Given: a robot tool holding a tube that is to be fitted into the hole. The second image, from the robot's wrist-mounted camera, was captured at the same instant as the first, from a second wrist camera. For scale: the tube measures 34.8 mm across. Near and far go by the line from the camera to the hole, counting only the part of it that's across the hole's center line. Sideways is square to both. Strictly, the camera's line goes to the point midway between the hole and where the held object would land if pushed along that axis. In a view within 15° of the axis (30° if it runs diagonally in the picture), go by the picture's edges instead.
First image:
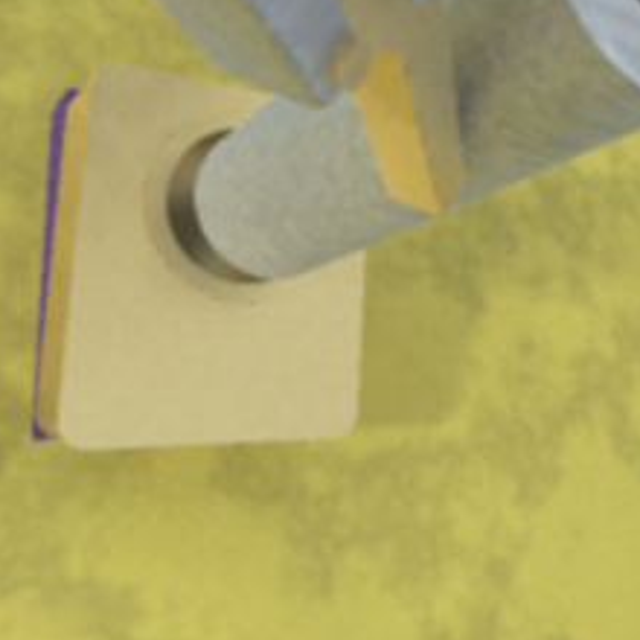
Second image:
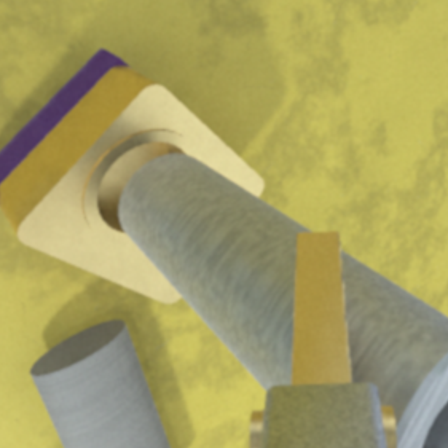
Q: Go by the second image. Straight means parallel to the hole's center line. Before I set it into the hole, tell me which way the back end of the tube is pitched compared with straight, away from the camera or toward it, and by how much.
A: Toward the camera by 7°
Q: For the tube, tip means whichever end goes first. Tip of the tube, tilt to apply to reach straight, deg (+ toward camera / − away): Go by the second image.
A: 7°
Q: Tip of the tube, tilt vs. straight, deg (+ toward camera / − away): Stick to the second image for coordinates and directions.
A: -7°
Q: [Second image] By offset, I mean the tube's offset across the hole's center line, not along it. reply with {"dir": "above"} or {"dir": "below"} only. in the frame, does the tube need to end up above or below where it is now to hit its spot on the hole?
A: {"dir": "below"}
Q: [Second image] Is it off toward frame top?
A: Yes
